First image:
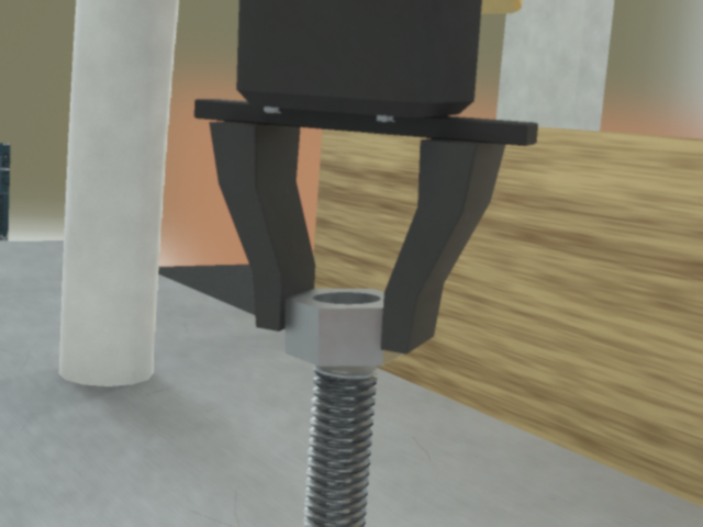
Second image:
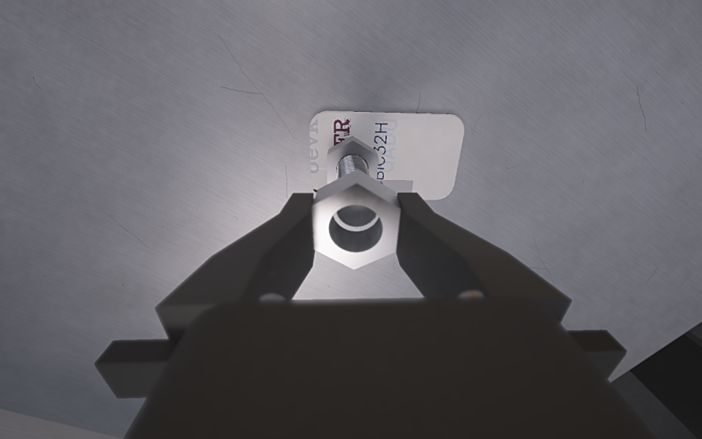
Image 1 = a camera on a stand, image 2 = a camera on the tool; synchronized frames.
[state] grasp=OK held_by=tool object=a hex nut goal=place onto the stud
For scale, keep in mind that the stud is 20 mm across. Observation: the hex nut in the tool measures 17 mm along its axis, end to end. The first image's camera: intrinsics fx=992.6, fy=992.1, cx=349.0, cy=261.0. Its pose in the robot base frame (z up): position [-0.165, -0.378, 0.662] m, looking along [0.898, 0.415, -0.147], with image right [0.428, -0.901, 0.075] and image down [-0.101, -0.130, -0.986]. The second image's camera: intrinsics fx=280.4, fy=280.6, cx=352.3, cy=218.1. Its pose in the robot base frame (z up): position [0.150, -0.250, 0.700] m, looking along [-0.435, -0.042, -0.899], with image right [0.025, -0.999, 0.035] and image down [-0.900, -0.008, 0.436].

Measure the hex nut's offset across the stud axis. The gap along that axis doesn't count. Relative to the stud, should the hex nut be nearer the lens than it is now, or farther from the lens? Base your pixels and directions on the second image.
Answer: Farther
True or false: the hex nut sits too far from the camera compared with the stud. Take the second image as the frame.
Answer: False
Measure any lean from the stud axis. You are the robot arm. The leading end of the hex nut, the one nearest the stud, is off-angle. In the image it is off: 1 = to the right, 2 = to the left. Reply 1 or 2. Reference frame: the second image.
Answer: 1
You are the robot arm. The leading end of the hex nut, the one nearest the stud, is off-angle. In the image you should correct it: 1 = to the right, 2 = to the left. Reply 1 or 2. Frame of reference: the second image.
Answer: 2
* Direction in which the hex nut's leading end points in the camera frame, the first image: [-0.01, 0.99, 0.14]
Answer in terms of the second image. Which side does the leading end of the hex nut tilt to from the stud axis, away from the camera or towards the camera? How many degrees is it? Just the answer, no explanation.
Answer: Towards, 1 deg
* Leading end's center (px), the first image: (346, 353)
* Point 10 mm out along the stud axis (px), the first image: (348, 333)
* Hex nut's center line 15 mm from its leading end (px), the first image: (346, 304)
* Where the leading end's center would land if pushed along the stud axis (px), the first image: (345, 365)
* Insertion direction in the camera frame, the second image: [-0.03, -0.44, 0.90]
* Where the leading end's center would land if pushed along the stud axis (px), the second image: (355, 206)
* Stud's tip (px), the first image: (346, 365)
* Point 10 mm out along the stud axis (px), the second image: (358, 218)
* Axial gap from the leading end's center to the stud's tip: 4 mm
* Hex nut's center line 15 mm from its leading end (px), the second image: (355, 227)
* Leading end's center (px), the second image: (356, 210)
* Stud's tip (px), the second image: (357, 208)
